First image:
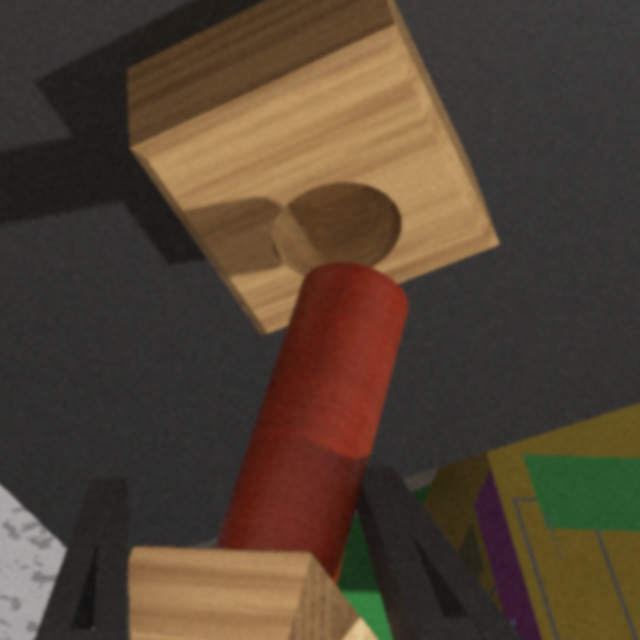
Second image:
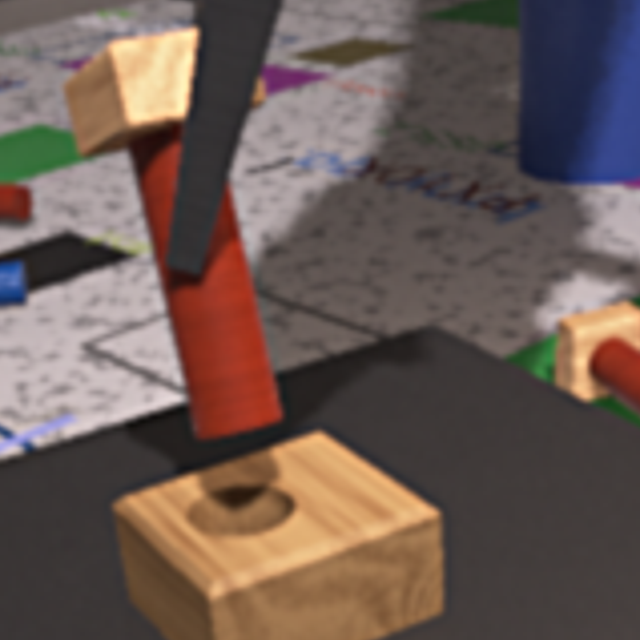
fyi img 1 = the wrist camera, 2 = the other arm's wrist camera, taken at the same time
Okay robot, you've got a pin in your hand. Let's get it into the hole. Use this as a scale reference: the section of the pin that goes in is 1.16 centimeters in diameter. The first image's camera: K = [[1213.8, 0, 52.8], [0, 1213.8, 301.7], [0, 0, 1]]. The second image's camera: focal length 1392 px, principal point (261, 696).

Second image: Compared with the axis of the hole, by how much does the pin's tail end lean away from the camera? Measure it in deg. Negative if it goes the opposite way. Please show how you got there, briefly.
If it were straight, the pin would be seen about 65° from end-on
It's seen about 86° from end-on
Its tail end leans 86 - 65 = 21° away from the camera, so its tip points toward the camera
Answer: 21
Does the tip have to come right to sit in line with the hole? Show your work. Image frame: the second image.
Tip at (239, 427), hole at (240, 510)
Gap along the axis ≈ 12.2 mm
Pushed straight in, it lands at (248, 509)
Its miss has a component of 8.2 px right
Scale that way ≈ 7.33 px/mm
Offset = 8.2 / 7.33 = 1.1 mm
Answer: No
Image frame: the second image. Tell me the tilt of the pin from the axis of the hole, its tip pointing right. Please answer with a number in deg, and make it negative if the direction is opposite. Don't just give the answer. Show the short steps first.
Tip at (239, 427)
30 mm back along its center line: (184, 191)
If it were straight, that would be at (211, 196)
The difference has a component of 26.3 px left
At about 8.19 px/mm, that's 26.3 / 8.19 = 3.2 mm
Its tail end leans asin(3.2 / 30) = 6° that way, so its tip points right
Answer: 6
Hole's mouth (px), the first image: (336, 232)
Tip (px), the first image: (353, 298)
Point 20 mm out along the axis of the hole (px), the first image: (364, 357)
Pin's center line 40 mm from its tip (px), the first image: (256, 628)
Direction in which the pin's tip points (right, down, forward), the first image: [0.36, -0.75, 0.55]
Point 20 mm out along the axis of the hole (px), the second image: (223, 372)
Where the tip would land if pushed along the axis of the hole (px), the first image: (337, 225)
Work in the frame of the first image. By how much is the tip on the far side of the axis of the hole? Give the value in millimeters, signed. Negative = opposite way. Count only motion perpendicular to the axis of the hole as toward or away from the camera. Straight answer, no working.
-1.1
